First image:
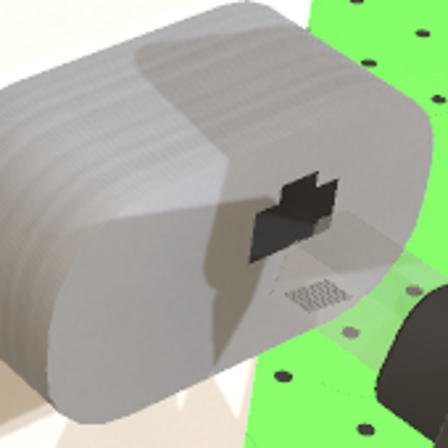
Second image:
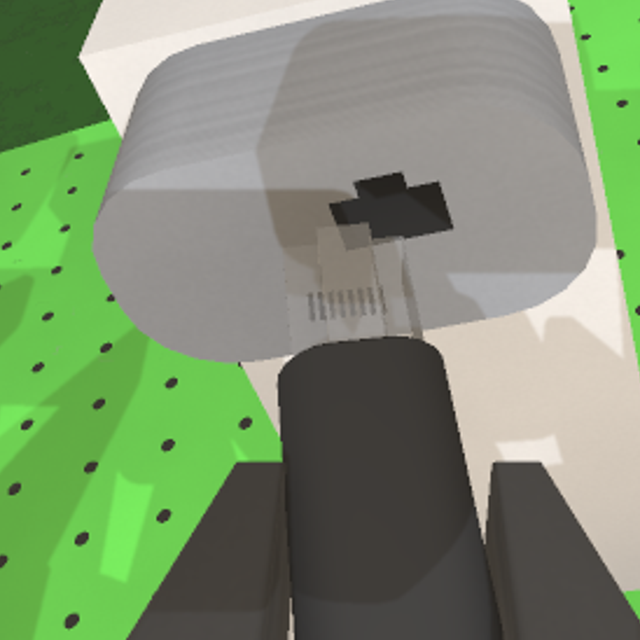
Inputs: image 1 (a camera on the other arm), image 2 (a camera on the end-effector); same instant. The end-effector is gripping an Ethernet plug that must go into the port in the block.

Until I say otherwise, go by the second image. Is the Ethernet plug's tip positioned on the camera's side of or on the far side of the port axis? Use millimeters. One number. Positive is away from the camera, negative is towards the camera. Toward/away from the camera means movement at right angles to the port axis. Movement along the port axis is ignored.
-0.4
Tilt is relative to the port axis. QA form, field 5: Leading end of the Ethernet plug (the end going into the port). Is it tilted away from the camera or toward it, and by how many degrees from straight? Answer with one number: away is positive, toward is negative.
-2.3°
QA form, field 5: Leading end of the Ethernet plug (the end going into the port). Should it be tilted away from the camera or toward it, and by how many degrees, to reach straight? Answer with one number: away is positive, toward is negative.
2.3°
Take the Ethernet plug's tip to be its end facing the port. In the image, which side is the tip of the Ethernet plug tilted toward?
Left
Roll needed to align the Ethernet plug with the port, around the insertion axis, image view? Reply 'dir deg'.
ccw 15.1
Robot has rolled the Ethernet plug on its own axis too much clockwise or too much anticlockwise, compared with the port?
clockwise
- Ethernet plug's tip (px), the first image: (313, 257)
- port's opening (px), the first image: (293, 221)
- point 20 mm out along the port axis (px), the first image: (427, 319)
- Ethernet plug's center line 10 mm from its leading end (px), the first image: (387, 309)
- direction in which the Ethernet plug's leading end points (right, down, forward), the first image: [-0.66, -0.55, 0.51]
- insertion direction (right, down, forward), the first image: [-0.57, -0.54, 0.62]
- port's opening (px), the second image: (391, 216)
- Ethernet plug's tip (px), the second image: (343, 263)
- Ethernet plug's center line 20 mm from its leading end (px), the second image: (368, 436)
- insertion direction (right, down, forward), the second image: [0.00, -0.60, 0.80]
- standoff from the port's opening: 7.5 mm
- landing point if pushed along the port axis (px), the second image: (346, 212)
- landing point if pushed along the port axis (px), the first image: (264, 221)
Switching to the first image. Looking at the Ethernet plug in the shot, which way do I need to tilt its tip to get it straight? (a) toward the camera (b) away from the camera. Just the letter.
b
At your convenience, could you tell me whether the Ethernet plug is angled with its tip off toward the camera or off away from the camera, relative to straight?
Toward
